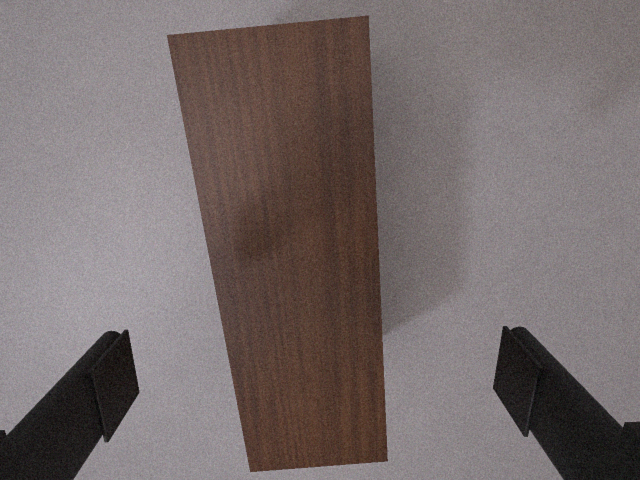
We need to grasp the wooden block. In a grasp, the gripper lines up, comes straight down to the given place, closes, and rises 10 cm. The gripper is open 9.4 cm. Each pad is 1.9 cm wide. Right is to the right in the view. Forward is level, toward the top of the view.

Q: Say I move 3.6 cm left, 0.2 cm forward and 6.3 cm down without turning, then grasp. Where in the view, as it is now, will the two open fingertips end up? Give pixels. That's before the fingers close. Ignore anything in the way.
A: [113, 265] and [342, 263]

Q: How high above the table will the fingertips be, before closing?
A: 6.2 cm

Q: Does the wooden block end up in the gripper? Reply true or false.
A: false

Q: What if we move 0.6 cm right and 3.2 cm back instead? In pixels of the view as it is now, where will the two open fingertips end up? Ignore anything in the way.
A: [173, 458] and [502, 454]

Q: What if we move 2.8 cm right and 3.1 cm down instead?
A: [258, 304] and [537, 301]

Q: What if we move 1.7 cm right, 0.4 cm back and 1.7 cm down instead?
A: [216, 336] and [524, 333]
